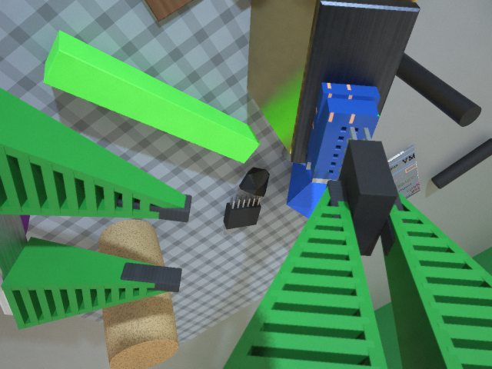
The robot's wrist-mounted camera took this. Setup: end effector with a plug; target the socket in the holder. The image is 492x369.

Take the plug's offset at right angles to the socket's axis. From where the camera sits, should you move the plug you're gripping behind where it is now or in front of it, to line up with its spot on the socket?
Behind
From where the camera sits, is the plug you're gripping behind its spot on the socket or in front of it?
In front
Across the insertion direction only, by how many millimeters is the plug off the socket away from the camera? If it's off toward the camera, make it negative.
-11.4 mm
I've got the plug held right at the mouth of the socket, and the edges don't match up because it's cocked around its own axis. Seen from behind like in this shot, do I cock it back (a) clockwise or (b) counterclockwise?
a
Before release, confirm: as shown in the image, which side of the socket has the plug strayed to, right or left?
Right
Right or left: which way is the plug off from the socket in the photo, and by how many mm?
Right, 3.3 mm
